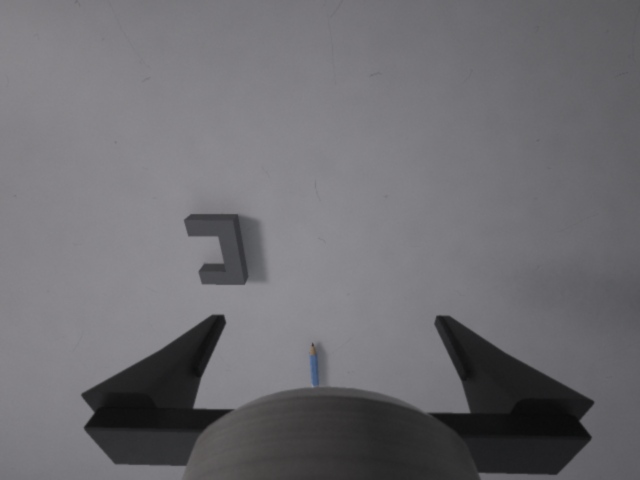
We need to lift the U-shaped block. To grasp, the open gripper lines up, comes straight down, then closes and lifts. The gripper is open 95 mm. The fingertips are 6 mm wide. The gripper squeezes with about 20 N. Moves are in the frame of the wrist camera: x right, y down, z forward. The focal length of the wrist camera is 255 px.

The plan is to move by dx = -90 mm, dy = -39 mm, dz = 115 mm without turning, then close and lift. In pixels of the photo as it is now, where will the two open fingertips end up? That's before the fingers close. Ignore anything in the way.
(174, 236) and (277, 235)

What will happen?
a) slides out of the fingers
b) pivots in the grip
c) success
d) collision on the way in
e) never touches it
c

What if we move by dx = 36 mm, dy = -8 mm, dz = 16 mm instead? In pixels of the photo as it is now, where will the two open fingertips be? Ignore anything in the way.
(305, 293) and (490, 294)
